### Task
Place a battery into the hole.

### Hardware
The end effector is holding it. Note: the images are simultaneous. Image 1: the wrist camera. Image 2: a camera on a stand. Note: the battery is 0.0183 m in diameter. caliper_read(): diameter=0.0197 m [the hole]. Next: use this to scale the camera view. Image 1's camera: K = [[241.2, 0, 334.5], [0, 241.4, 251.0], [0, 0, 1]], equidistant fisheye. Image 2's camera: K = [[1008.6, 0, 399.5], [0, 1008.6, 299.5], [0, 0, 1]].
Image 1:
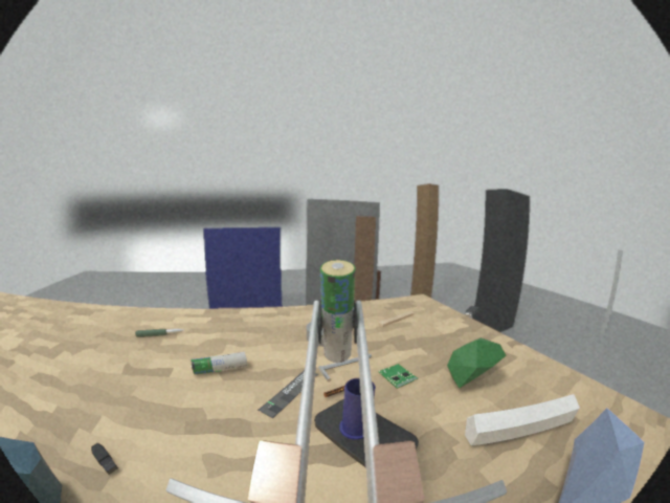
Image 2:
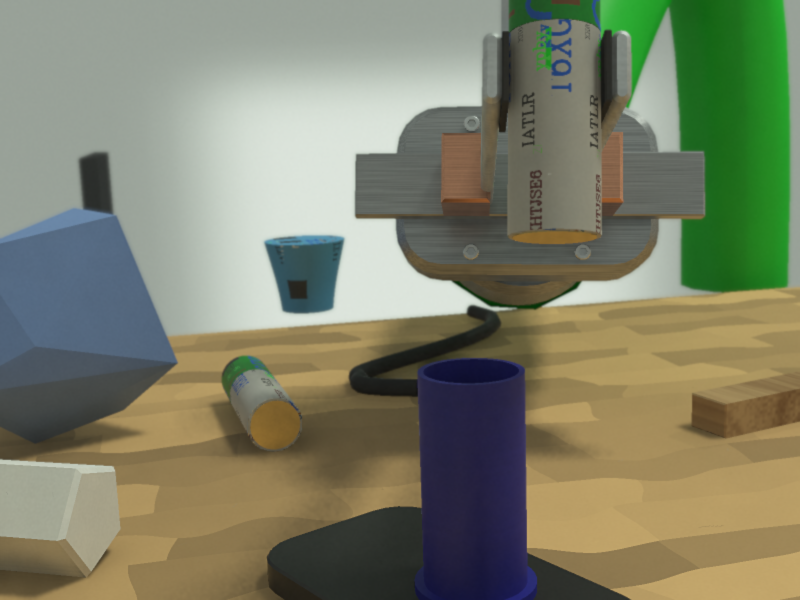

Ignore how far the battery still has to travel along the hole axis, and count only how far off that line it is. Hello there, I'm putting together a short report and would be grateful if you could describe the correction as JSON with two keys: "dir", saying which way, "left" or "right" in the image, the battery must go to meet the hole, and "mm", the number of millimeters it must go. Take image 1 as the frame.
{"dir": "right", "mm": 17}
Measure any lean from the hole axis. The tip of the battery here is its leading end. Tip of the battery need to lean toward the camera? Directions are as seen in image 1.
Yes
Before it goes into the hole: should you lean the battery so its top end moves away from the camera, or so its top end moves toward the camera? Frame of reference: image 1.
away
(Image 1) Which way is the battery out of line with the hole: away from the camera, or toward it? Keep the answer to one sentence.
It is out of line away from the camera.
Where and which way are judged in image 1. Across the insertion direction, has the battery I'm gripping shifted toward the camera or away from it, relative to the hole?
It has shifted away from the camera.
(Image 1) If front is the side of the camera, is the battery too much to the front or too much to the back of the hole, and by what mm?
Too much to the back, 2 mm.
